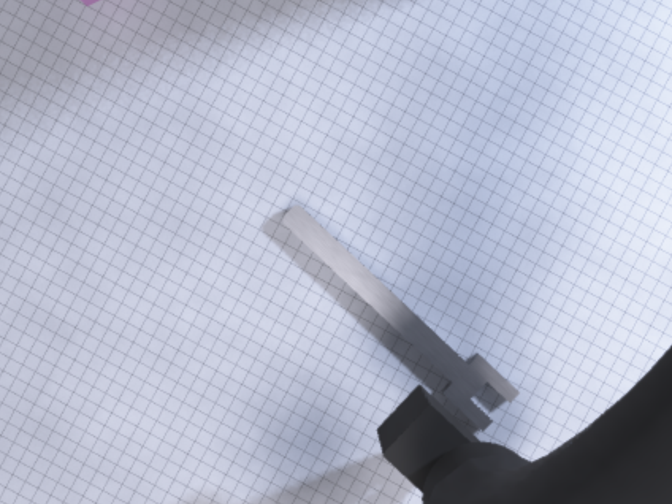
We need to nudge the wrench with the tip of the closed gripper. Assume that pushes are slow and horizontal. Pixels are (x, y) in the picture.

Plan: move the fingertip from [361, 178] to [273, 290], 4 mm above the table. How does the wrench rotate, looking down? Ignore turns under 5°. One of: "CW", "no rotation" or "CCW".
CCW
